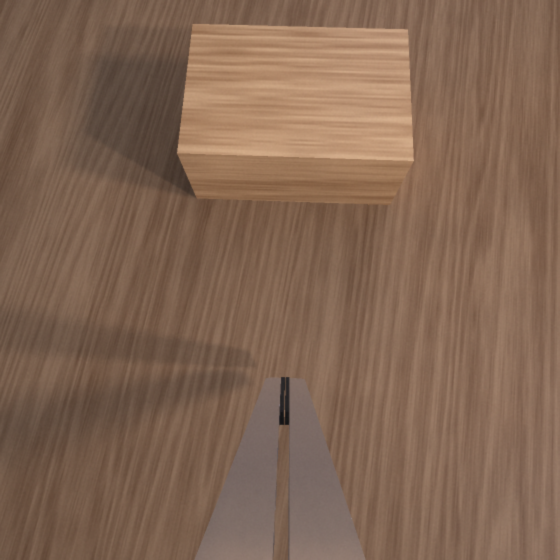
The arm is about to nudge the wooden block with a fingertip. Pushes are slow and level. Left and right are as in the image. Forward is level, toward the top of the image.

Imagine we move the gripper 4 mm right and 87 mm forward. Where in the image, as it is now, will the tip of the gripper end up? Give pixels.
(294, 146)

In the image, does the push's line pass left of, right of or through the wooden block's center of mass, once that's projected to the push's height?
Through it

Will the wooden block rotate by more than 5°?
No

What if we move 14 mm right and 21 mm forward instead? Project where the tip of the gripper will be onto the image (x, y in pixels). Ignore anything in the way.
(327, 320)
